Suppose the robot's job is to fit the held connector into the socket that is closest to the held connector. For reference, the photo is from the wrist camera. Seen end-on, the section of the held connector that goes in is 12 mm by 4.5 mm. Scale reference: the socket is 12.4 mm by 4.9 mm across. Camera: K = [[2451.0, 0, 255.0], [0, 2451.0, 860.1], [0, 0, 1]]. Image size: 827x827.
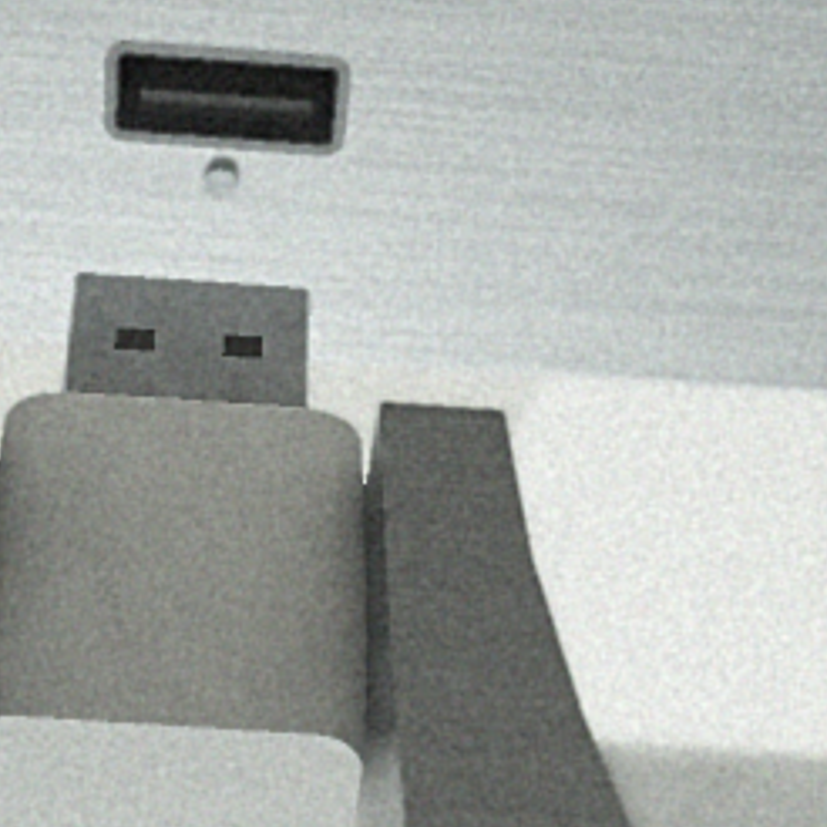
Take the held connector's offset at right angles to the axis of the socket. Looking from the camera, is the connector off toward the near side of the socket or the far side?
Far side
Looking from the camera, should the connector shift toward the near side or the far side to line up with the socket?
Near side
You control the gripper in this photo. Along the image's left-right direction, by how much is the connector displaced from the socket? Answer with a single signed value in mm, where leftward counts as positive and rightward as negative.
+1.3 mm
